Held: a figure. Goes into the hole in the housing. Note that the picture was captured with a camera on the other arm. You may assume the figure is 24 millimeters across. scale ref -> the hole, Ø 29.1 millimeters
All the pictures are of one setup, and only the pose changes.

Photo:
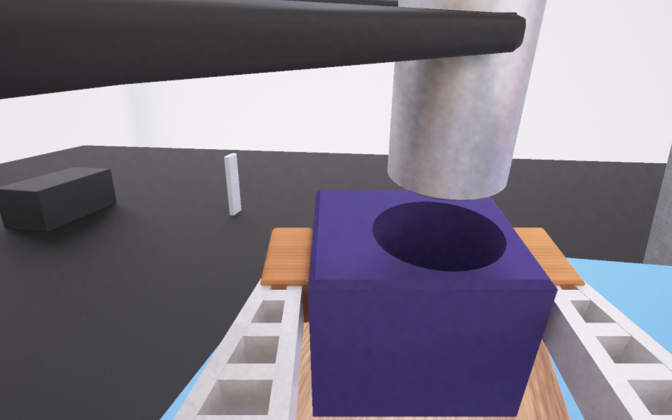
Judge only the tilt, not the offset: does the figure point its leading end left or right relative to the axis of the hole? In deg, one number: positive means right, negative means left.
0.0

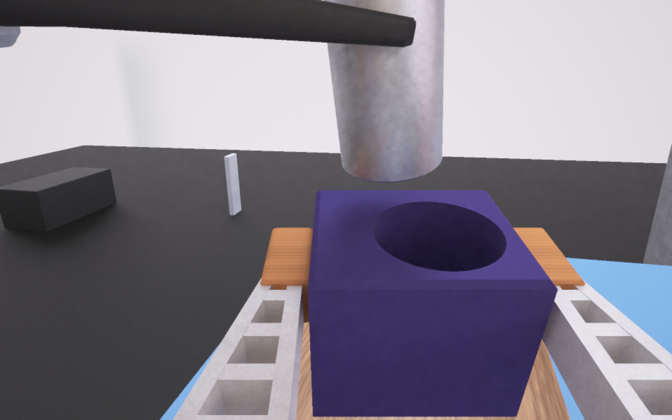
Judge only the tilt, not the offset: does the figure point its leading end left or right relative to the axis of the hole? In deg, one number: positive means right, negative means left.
6.1

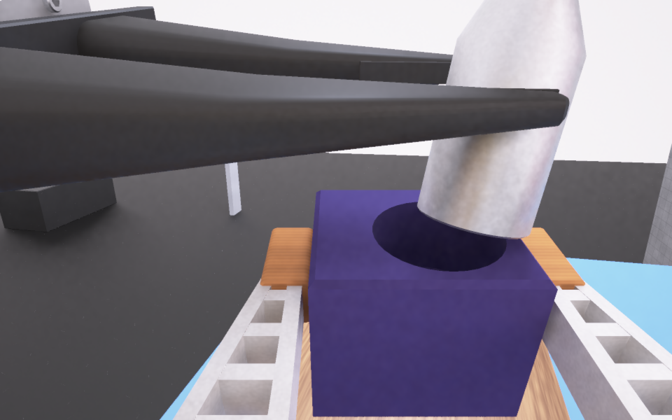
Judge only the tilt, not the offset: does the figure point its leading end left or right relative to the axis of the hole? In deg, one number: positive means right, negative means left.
-5.4

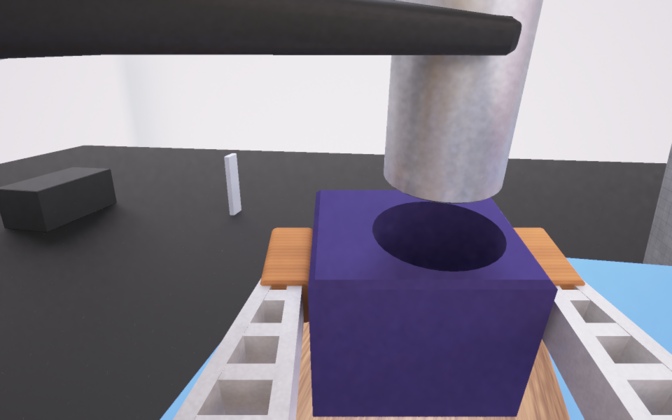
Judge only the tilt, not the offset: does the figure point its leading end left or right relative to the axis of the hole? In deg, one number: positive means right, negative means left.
-0.4

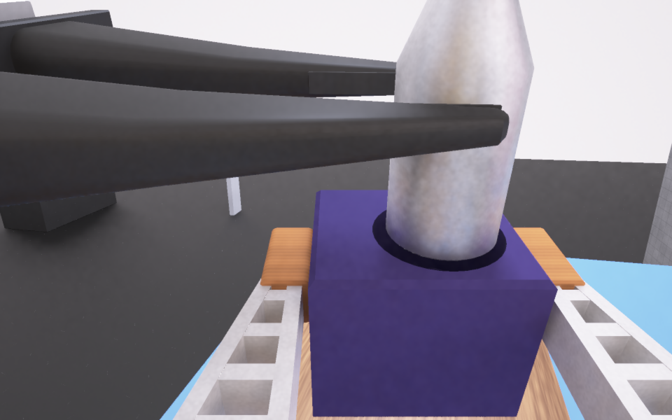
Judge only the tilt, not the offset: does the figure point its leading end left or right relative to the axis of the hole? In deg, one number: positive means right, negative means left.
0.1

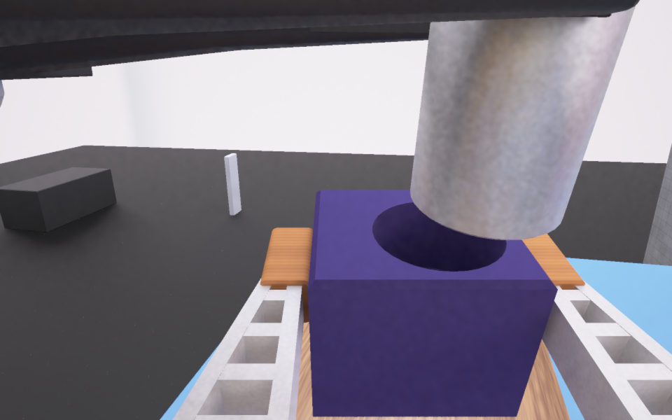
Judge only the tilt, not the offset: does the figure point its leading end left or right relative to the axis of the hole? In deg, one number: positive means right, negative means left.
-1.4

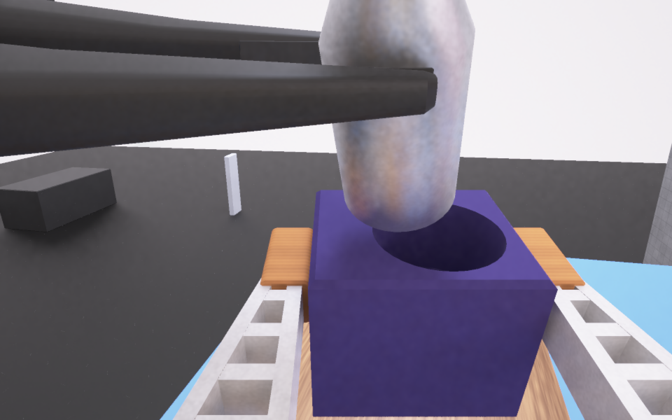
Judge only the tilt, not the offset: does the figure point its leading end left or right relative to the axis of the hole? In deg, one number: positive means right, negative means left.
3.0

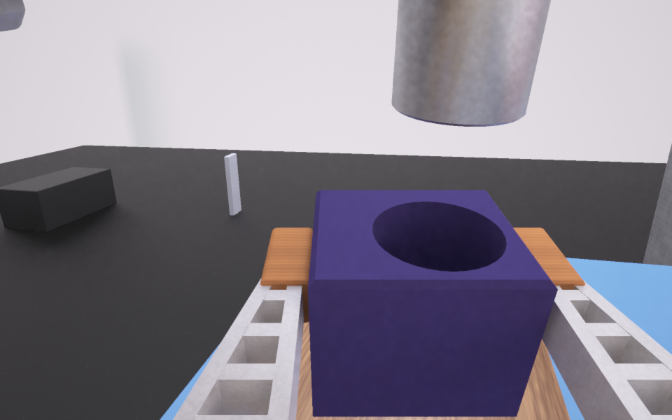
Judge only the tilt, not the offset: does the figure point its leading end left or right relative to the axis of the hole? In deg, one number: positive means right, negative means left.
-0.1
